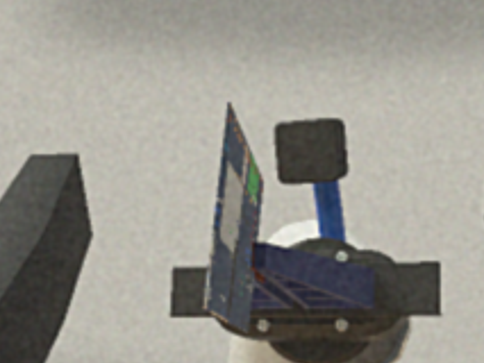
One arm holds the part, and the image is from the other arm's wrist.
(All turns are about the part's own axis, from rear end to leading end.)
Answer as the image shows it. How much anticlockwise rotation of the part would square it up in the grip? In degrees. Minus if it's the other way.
+5
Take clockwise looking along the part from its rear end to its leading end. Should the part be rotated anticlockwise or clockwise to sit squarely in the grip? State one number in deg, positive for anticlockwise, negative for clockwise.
-5
